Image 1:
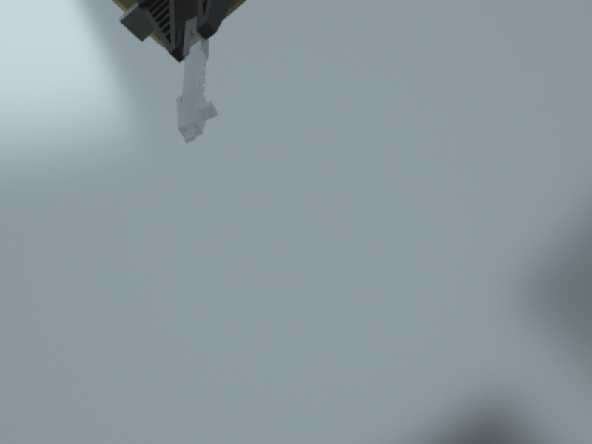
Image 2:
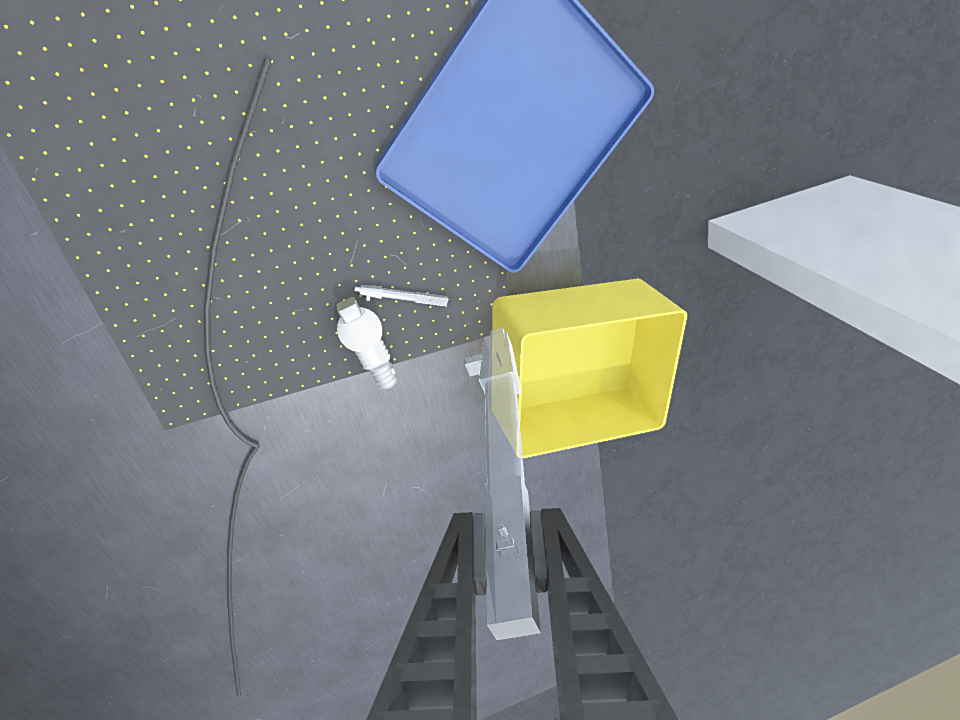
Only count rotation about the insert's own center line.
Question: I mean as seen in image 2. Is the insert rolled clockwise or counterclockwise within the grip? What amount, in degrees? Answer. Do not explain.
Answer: Counterclockwise, 14°
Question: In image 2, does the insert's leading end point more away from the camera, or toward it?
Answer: Away
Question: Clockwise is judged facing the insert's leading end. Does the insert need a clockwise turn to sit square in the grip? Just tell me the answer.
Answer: No
